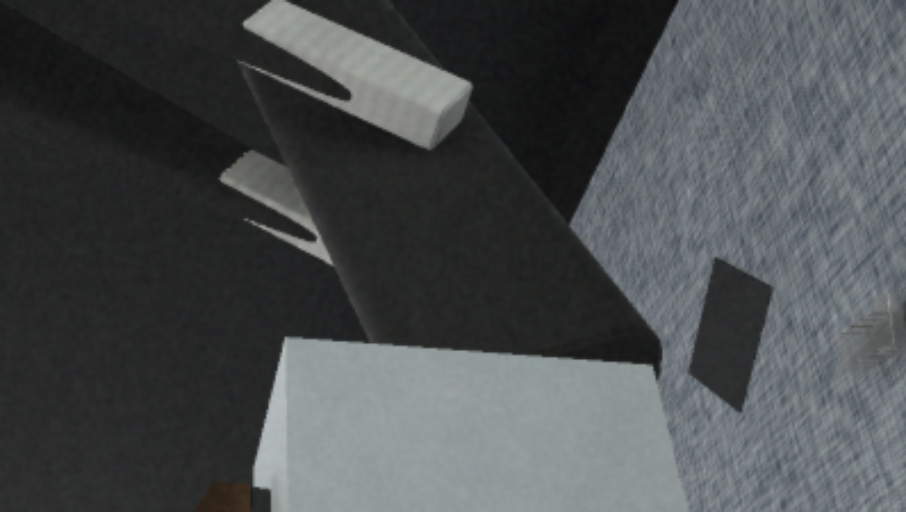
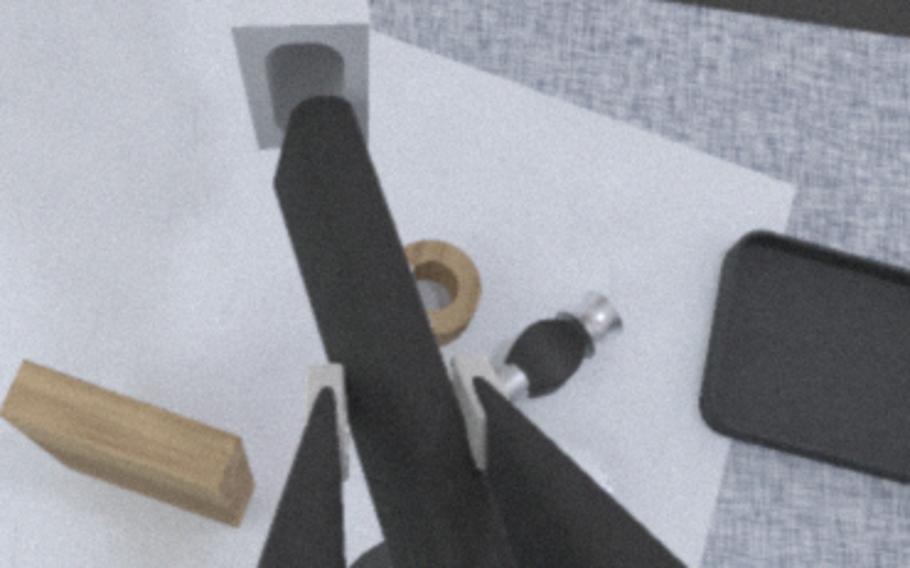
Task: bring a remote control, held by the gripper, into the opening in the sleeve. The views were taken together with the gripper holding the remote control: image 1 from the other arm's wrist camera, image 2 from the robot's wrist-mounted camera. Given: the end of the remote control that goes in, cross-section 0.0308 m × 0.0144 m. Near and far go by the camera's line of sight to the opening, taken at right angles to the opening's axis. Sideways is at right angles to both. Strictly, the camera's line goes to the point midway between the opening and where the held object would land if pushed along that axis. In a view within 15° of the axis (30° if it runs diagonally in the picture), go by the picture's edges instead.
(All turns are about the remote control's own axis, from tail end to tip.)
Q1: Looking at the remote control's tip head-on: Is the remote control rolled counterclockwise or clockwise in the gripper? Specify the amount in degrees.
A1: 17.4° counterclockwise

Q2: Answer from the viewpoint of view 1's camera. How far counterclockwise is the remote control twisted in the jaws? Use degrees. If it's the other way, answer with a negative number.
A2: 17.4

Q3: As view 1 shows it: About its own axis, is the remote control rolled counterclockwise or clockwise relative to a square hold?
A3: counterclockwise
